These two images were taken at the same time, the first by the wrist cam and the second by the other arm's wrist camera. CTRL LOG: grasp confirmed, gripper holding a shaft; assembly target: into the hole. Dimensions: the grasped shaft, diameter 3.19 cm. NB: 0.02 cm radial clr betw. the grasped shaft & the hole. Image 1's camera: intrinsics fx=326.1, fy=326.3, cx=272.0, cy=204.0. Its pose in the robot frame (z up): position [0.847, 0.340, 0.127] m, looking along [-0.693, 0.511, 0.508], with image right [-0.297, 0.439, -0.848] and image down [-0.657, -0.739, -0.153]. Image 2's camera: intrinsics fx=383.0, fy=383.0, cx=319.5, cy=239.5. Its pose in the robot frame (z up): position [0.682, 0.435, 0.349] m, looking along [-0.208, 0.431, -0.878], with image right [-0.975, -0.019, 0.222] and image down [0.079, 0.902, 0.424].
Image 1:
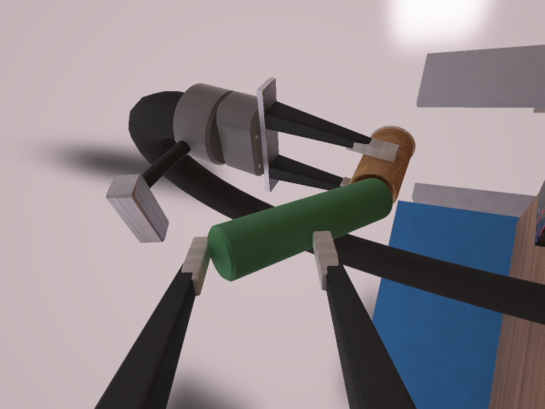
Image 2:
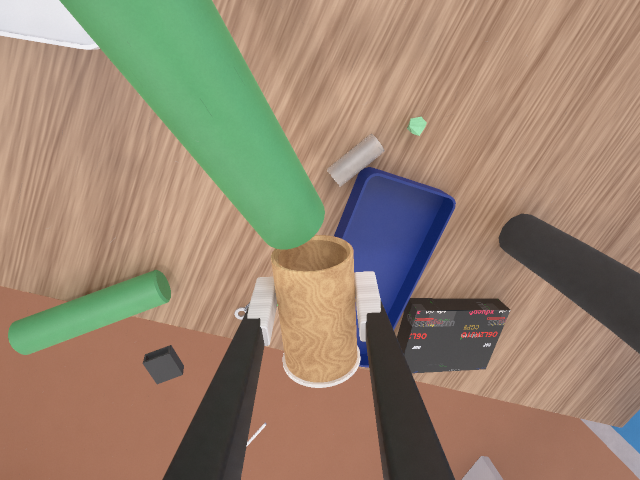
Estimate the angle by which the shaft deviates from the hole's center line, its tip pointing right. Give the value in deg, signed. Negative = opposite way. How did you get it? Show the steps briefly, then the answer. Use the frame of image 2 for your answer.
Tip at (293, 222)
50 mm back along its center line: (239, 143)
If it were straight, that would be at (281, 108)
The difference has a component of 41.1 px left
At about 2.62 px/mm, that's 41.1 / 2.62 = 15.7 mm
Its tail end leans asin(15.7 / 50) = 18° that way, so its tip points right
Answer: +18
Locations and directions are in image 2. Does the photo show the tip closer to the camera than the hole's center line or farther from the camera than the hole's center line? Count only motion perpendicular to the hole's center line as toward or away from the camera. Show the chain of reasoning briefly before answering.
Image 2: tip at (293, 222), hole at (312, 251)
Image 1: tip at (376, 198), hole at (372, 191)
Let g be the gap along the axis, d the offset away from image 2's camera, and s the offset to the right in image 2
s ≈ -7.1 mm
In image 2 it looks 14.5 mm out along the axis: 0.89 g + 0.45 d + 0.01 s = 14.5
In image 1 it looks 4.3 mm across the axis (right is positive): 0.98 d + 0.19 s = 4.3
Solving: g = 13.5 mm, d = 5.8 mm
Answer: Farther
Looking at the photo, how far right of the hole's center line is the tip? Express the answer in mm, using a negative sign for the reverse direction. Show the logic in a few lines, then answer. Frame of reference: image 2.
Tip at (293, 222), hole at (312, 251)
Gap along the axis ≈ 13.5 mm
Pushed straight in, it lands at (296, 248)
Its miss has a component of 15.0 px left
Scale that way ≈ 2.12 px/mm
Offset = 15.0 / 2.12 = 7.1 mm
Answer: -7.1
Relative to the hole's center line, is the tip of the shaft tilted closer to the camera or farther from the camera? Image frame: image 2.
Farther
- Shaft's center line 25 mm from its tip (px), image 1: (353, 206)
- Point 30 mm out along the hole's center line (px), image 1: (361, 218)
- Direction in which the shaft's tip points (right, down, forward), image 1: [0.82, -0.24, 0.52]
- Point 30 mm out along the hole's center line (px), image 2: (306, 190)
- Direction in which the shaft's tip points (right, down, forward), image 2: [0.33, 0.53, 0.78]
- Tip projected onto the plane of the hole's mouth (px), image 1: (380, 186)
